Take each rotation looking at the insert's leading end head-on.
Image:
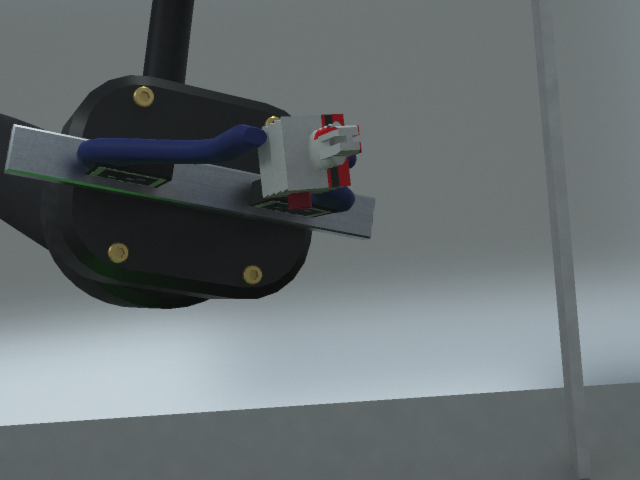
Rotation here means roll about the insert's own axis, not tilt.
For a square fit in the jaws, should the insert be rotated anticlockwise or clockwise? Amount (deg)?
15° clockwise

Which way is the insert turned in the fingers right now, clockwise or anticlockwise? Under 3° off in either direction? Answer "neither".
anticlockwise
